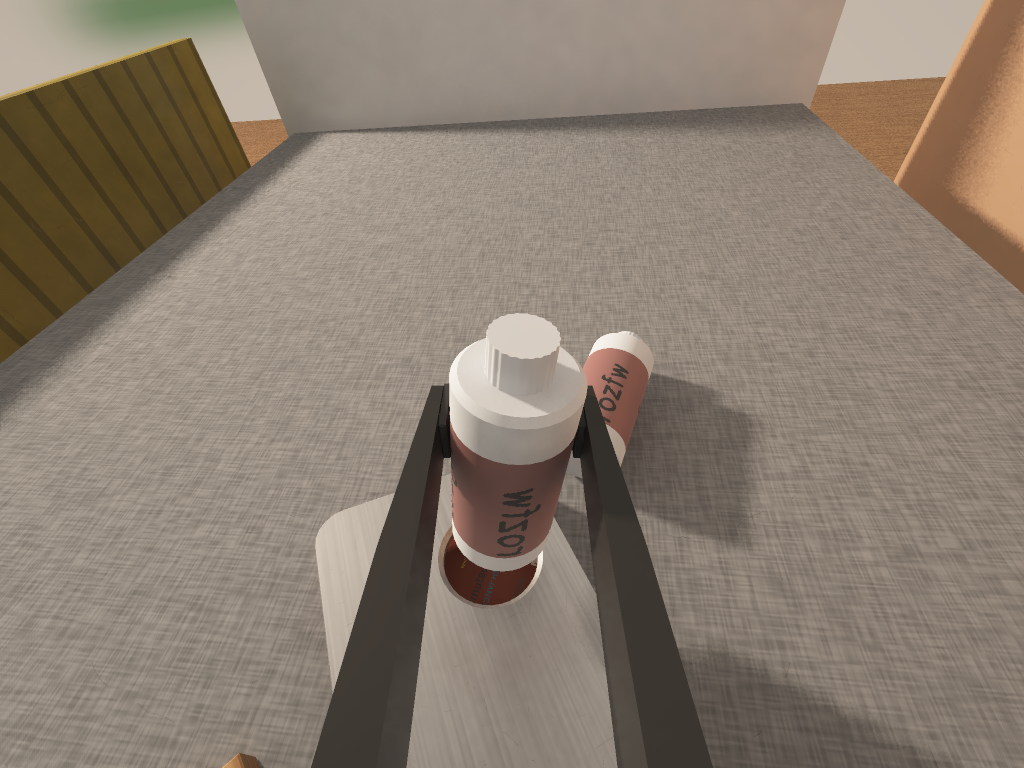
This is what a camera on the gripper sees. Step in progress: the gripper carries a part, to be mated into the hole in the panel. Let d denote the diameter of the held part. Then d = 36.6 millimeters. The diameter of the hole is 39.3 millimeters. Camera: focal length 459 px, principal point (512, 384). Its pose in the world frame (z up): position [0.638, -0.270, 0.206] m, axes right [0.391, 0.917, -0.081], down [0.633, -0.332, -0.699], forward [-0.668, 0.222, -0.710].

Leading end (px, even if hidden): (500, 526)
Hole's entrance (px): (490, 554)
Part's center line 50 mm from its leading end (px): (510, 443)
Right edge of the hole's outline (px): (537, 550)
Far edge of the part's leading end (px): (498, 489)
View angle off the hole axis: 26°
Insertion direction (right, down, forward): [0.00, 0.73, 0.69]
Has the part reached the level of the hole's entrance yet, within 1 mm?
No
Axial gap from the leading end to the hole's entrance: 21.9 mm
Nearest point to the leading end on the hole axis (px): (488, 527)
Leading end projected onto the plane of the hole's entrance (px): (501, 553)
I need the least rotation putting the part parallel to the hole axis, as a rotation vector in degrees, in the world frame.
[4, -2, 0]
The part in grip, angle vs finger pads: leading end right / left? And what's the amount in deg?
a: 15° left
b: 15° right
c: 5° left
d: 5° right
c
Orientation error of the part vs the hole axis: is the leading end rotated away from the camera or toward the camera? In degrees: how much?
0°
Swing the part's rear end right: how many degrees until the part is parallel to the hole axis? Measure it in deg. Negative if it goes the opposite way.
-4
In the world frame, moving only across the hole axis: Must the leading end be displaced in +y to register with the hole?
No
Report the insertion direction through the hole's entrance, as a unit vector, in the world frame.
[0.00, -0.09, -1.00]
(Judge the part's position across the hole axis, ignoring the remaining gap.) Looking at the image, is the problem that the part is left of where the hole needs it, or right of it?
It's right of it.
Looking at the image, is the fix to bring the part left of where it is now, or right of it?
The fix is to bring it left.
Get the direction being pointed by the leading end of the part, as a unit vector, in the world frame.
[-0.03, -0.16, -0.99]
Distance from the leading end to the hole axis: 4.5 mm
